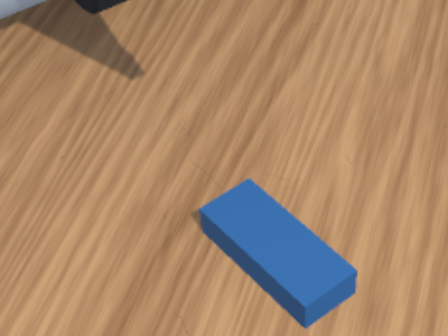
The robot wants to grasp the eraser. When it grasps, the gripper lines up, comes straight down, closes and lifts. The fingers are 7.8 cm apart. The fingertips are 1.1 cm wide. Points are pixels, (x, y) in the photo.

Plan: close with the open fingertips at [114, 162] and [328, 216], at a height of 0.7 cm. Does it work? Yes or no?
No
